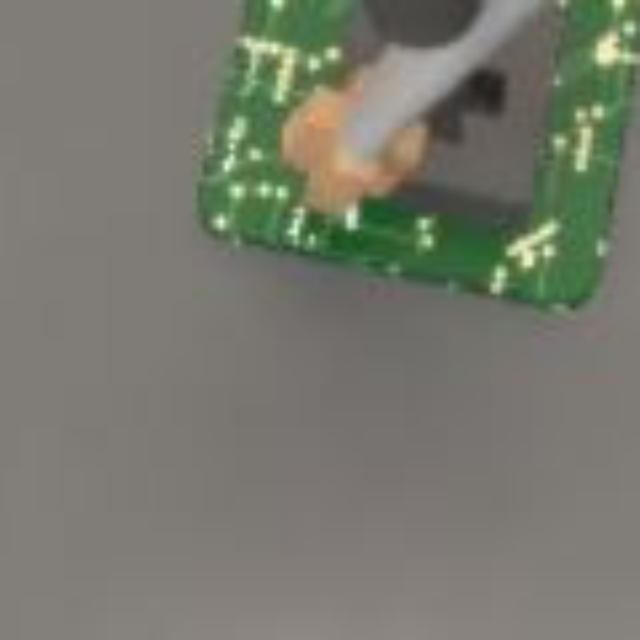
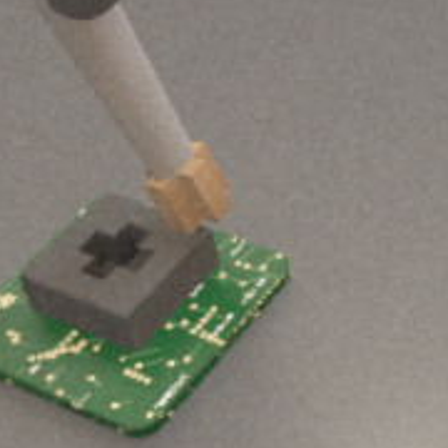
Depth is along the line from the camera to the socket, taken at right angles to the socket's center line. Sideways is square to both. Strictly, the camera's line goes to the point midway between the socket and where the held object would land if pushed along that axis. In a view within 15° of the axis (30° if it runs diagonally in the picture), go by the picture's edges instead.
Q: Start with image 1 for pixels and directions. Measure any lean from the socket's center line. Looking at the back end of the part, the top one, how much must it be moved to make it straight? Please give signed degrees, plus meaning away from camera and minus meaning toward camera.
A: -3°

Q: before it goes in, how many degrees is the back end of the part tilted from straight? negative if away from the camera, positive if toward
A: -3°

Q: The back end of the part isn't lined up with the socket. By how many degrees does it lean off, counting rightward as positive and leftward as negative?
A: +15°

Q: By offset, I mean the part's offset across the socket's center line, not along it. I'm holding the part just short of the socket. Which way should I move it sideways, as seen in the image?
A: Right.

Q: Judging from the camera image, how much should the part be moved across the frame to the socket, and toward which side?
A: 10 mm toward the right

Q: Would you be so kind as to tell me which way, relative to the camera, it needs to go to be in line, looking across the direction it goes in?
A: Away from the camera

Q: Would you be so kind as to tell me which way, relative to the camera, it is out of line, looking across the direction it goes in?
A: Toward the camera
